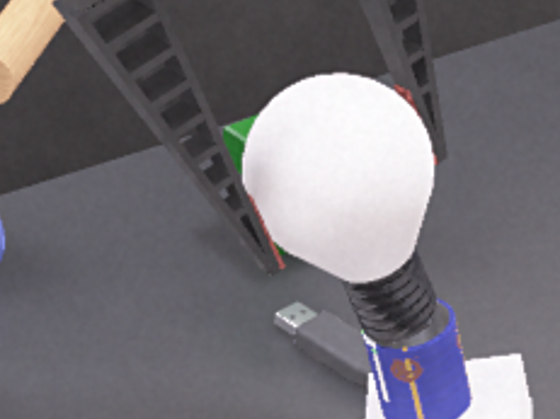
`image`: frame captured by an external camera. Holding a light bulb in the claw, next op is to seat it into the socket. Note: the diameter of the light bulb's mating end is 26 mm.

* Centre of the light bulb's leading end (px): [401, 317]
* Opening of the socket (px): [408, 322]
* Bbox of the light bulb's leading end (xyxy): [366, 293, 436, 342]
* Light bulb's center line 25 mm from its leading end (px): [375, 257]
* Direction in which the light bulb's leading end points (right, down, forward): [0.38, 0.74, 0.55]
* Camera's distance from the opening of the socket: 66.0 cm
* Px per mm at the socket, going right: 3.2
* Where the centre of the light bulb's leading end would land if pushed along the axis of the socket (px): [403, 325]
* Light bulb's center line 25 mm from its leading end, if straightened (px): [385, 252]
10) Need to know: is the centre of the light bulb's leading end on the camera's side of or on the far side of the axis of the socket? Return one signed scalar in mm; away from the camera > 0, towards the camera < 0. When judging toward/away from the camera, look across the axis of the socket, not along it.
-1.0
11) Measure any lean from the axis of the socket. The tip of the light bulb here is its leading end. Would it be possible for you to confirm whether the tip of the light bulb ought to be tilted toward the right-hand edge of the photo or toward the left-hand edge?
It ought to be tilted toward the left-hand edge.
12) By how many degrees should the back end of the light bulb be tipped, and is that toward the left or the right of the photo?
8°, toward the right.
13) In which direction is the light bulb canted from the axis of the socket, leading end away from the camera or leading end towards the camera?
Away
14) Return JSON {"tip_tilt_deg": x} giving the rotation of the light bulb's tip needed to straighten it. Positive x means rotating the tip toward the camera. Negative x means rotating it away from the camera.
{"tip_tilt_deg": 2}
